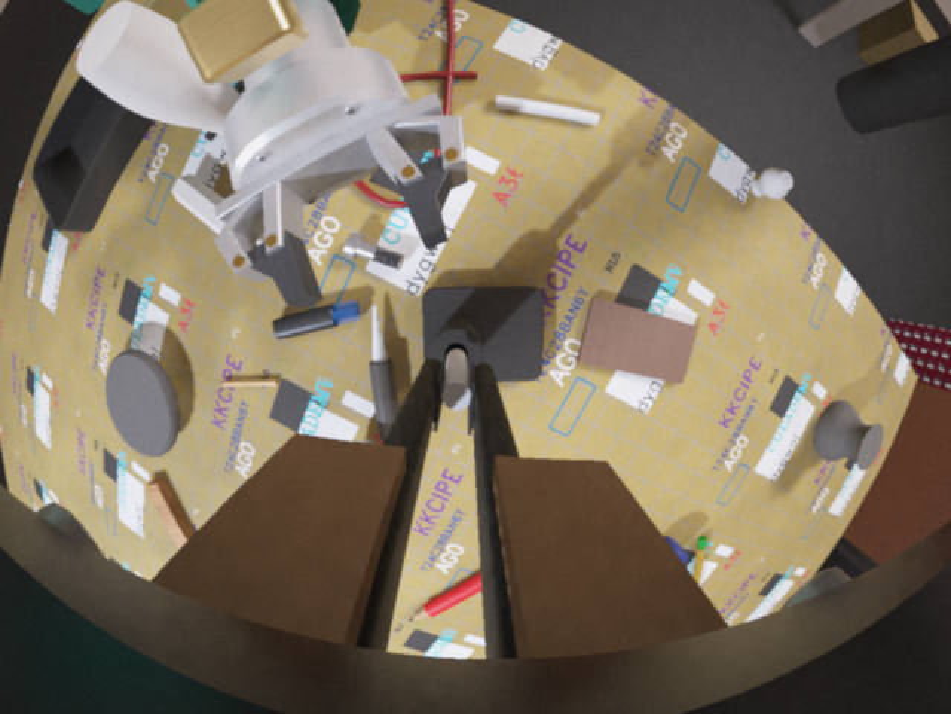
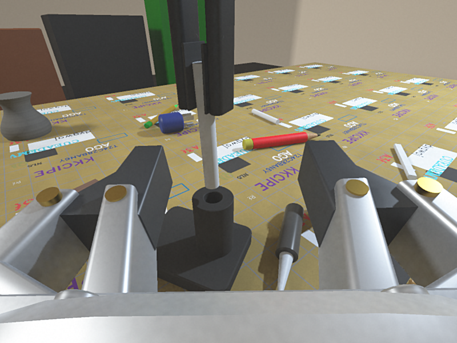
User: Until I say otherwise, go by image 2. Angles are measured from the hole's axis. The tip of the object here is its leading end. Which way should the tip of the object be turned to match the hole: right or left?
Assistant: Left
